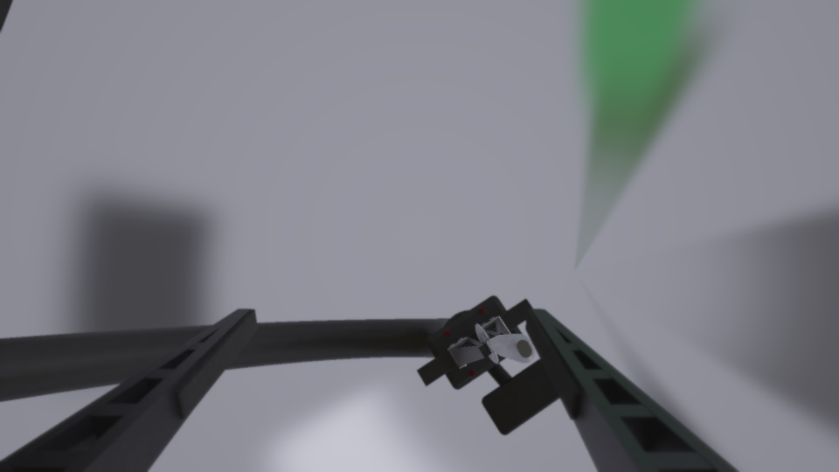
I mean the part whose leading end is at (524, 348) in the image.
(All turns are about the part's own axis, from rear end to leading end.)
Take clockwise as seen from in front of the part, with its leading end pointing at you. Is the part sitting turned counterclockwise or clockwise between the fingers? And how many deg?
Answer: clockwise, 6°
